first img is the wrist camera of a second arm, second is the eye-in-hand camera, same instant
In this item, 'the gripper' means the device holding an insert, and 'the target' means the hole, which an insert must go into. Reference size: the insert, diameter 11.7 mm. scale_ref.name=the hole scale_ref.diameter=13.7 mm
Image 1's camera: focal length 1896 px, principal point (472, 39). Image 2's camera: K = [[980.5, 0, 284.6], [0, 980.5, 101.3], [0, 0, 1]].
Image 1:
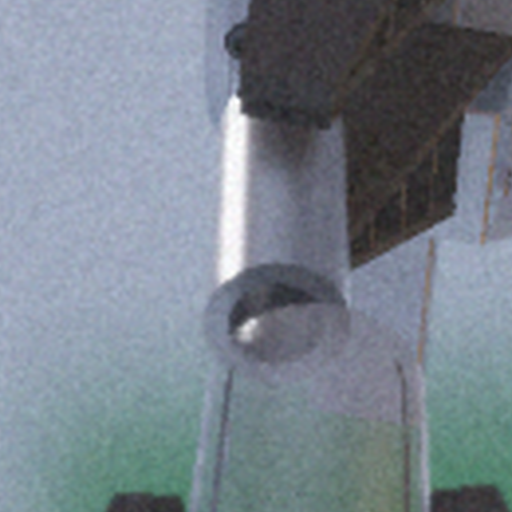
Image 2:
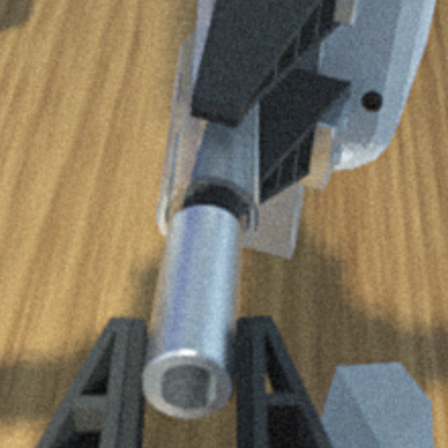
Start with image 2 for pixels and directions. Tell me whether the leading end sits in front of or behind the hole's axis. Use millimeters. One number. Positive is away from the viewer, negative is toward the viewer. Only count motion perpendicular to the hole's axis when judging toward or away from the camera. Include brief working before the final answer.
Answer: Image 2: leading end at (204, 236), hole at (207, 217)
Image 1: leading end at (276, 324), hole at (316, 395)
Let g be the gap along the axis, d the offset away from image 2's camera, and s the offset to the right in image 2
s ≈ -0.3 mm
In image 2 it looks 2.9 mm out along the axis: 0.63 g + 0.78 d = 2.9
In image 1 it looks -3.4 mm across the axis (right is positive): 1.0 d + 0.05 s = -3.4
Solving: g = 8.8 mm, d = -3.4 mm
Final answer: -3.4
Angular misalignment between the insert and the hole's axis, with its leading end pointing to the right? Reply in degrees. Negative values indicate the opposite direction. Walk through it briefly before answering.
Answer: Leading end at (204, 236)
20 mm back along its center line: (193, 330)
If it were straight, that would be at (197, 334)
The difference has a component of 3.7 px to the left
At about 7.56 px/mm, that's 3.7 / 7.56 = 0.5 mm
Its tail end leans asin(0.5 / 20) = 1° that way, so its leading end points to the right
Final answer: +1
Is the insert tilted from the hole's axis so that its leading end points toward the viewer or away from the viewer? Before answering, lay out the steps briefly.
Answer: Leading end at (204, 236)
20 mm back along its center line: (193, 330)
If it were straight, that would be at (197, 334)
The difference has a component of 3.7 px toward the viewer
At about 5.43 px/mm, that's 3.7 / 5.43 = 0.7 mm
Its tail end leans asin(0.7 / 20) = 2° that way, so its leading end points away from the viewer
Final answer: Away
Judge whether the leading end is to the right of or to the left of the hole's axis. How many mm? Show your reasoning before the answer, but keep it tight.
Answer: Leading end at (204, 236), hole at (207, 217)
Gap along the axis ≈ 8.8 mm
Pushed straight in, it lands at (207, 200)
Its miss has a component of 2.0 px to the left
Scale that way ≈ 6.32 px/mm
Offset = 2.0 / 6.32 = 0.3 mm
Final answer: Left, 0.3 mm
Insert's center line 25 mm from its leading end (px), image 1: (280, 160)
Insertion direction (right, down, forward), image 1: [0.04, 0.44, -0.90]
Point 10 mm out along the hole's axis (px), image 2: (204, 259)
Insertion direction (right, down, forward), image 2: [-0.02, -0.53, 0.85]
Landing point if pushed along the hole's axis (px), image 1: (270, 391)
